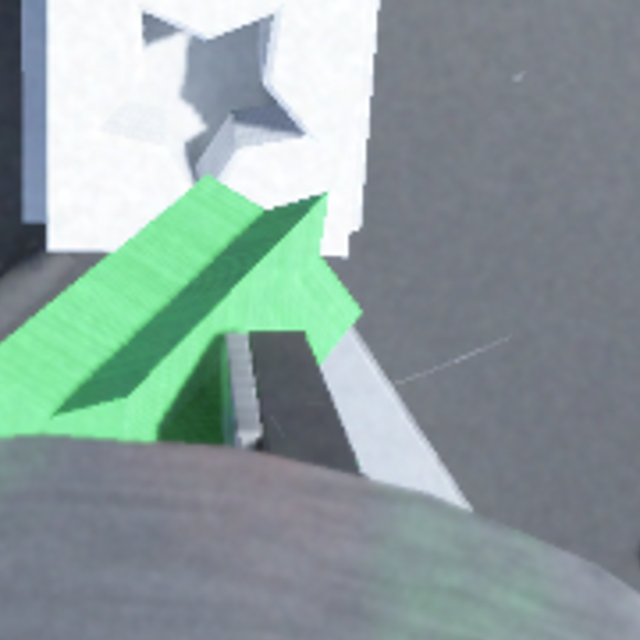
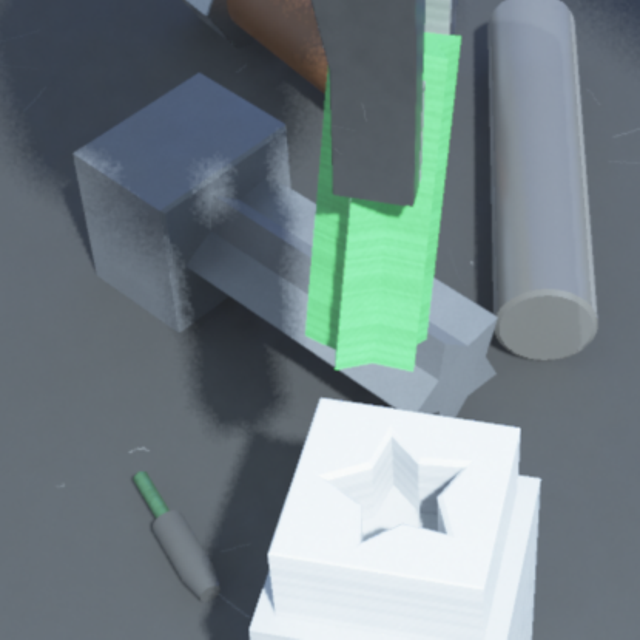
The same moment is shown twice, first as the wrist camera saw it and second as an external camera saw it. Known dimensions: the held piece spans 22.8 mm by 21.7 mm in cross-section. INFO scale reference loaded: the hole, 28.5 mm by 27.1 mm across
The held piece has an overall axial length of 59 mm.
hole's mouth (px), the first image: (203, 103)
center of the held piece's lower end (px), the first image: (264, 265)
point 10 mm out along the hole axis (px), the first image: (206, 127)
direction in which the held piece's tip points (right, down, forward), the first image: [0.33, -0.39, 0.86]
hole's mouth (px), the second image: (398, 488)
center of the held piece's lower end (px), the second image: (368, 346)
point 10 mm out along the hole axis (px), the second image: (397, 457)
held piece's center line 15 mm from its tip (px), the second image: (375, 272)
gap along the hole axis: 47.7 mm
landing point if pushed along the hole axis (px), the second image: (376, 506)
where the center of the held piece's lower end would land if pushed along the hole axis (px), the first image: (242, 128)
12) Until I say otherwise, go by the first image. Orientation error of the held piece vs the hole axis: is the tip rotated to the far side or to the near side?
far side
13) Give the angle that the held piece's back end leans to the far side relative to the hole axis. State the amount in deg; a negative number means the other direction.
-6
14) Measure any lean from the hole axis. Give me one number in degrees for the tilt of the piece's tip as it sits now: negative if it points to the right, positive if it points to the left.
-21°
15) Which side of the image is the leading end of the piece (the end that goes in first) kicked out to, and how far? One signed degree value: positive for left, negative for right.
-21°
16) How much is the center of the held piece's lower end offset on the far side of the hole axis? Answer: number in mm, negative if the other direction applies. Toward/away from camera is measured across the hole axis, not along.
4.2
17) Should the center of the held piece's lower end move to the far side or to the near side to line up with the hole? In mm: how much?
4.2 mm to the near side
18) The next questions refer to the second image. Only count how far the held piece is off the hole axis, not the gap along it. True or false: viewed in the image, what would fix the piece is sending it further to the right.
True
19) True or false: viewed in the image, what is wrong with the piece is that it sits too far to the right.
False
